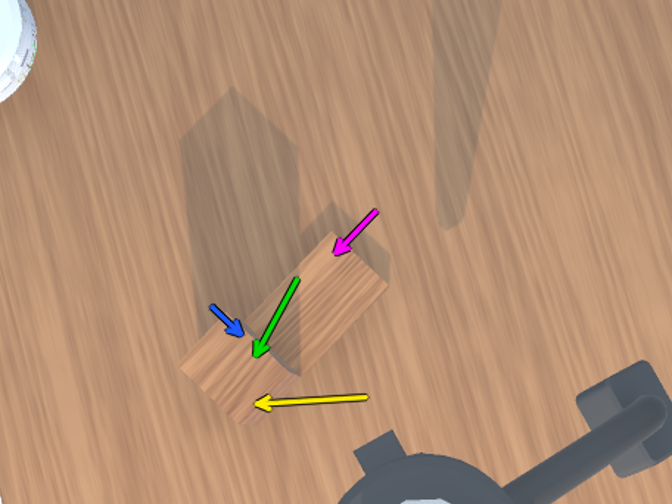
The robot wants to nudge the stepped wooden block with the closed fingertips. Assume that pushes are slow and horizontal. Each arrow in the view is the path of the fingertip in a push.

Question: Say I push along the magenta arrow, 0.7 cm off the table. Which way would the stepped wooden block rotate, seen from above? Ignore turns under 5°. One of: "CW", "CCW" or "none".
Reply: none
